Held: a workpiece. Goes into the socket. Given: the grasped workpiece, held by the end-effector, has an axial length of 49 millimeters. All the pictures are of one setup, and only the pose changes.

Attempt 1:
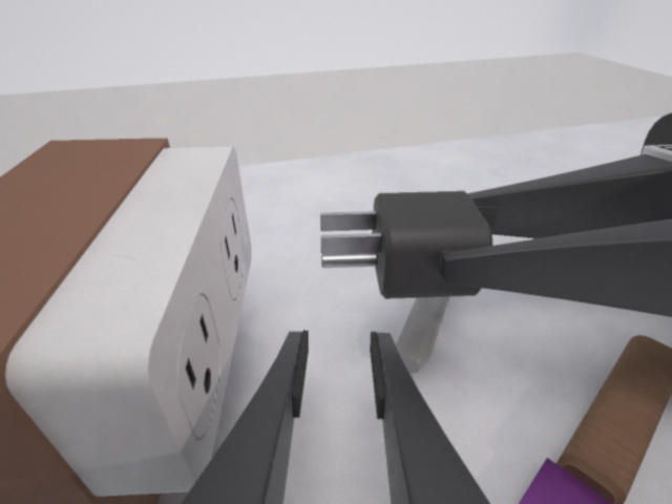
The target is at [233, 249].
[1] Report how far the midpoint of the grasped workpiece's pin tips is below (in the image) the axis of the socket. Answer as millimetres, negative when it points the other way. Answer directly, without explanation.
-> 0

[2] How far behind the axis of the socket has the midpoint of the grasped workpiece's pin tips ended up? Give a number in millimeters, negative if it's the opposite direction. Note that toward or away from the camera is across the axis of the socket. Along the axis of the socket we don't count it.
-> 0

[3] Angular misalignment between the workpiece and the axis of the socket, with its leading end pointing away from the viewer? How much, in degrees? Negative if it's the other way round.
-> 0

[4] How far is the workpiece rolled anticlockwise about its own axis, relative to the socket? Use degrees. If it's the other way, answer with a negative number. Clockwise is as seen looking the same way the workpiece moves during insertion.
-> 0

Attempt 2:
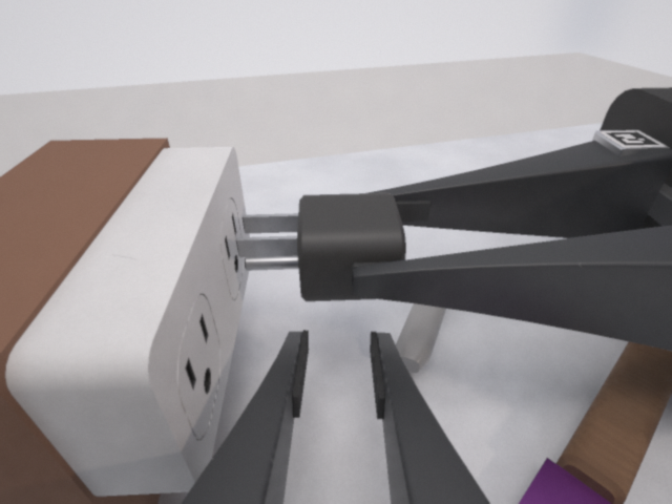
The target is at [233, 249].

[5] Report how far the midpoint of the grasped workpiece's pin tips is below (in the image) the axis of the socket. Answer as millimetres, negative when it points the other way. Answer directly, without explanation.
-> 0

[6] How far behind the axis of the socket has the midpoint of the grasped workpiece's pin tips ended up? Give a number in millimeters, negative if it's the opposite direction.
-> 0

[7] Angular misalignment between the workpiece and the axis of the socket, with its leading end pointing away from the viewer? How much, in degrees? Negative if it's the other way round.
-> 0

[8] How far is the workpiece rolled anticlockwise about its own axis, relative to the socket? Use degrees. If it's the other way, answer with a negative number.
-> 0

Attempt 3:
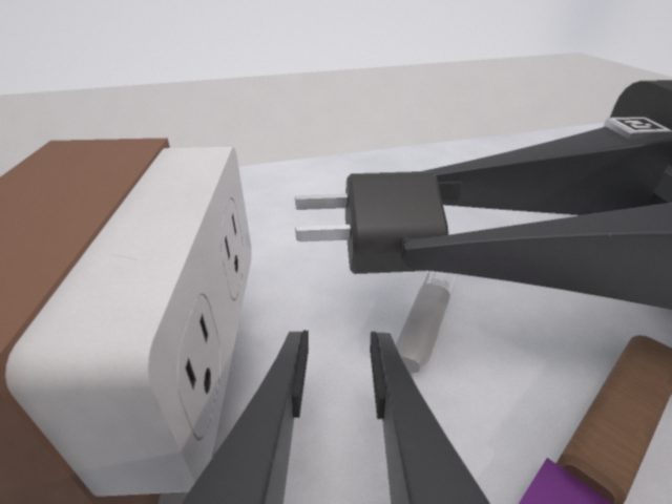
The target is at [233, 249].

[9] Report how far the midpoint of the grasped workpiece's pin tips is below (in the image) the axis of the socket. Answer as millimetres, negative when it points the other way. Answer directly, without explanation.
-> -7

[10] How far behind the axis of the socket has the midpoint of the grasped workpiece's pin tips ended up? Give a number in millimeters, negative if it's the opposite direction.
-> 13

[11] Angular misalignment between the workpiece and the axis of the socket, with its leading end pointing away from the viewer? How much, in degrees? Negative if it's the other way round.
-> -1

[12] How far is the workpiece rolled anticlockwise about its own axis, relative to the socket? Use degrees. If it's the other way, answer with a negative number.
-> 23

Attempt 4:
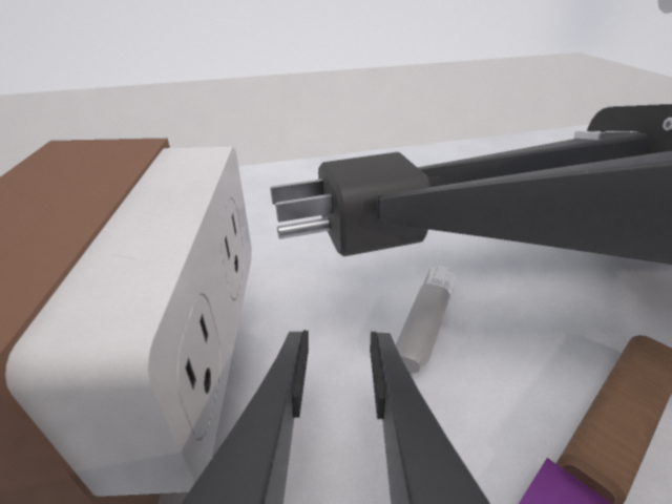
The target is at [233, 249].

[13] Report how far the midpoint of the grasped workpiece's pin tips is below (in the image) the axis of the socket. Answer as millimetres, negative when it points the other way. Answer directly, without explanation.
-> -10

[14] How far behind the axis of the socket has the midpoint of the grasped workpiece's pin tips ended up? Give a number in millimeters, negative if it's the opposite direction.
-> 6

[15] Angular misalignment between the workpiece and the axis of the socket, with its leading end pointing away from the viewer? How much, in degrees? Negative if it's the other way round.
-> -10

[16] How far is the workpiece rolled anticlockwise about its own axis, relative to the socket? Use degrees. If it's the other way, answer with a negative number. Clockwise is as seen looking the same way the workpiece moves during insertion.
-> -3

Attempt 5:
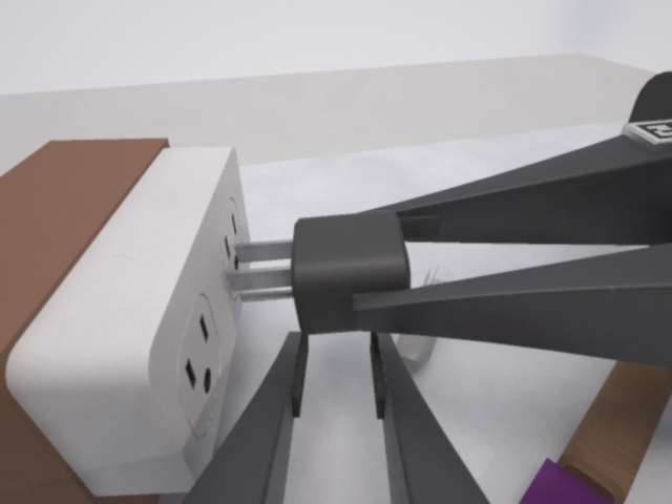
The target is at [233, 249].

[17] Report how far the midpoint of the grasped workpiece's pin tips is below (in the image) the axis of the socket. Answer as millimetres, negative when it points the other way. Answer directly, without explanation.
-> 10

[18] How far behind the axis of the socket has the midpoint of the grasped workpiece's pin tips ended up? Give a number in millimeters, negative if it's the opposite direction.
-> -8

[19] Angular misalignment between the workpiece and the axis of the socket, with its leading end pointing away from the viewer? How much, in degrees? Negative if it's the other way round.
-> 4

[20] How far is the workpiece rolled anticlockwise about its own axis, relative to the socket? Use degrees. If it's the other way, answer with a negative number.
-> 0

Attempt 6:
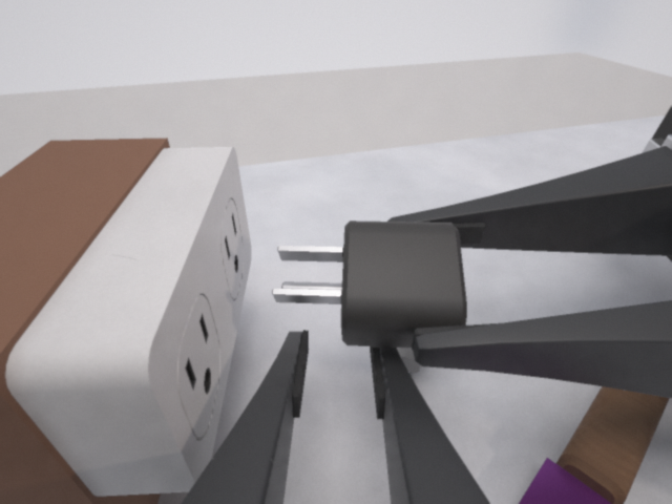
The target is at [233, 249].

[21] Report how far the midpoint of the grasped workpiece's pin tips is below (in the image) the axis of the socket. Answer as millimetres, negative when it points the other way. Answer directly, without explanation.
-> 10

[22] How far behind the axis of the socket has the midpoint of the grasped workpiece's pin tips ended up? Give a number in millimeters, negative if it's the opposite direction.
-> -13

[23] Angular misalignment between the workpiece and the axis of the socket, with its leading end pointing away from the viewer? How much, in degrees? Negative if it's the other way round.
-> 5

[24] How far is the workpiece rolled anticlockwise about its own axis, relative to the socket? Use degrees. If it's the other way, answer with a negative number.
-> 25

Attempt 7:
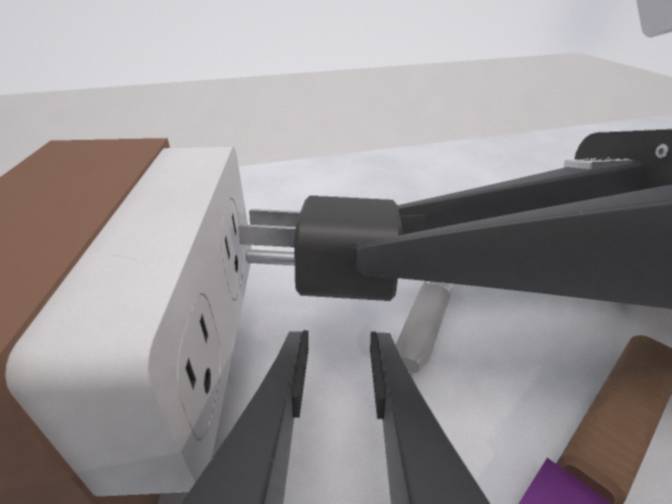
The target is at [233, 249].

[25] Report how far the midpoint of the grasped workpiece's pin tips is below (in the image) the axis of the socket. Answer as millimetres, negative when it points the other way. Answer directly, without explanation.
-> -3

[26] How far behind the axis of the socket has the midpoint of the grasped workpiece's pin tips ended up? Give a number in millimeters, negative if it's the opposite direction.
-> 4

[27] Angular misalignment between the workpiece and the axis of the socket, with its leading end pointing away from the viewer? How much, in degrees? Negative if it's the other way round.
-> 4

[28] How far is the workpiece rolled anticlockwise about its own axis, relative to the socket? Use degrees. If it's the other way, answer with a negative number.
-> -9

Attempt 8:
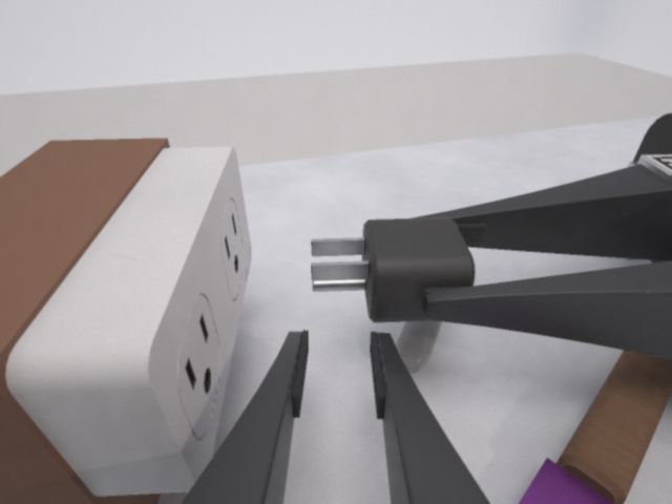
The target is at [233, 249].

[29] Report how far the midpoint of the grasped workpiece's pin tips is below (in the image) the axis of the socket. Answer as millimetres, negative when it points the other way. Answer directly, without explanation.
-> 8

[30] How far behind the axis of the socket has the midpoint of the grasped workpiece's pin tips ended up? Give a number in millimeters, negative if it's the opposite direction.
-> 5

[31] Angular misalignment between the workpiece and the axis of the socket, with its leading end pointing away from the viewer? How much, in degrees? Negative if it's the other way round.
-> 0

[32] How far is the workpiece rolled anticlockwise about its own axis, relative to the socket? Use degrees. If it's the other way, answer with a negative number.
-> 0
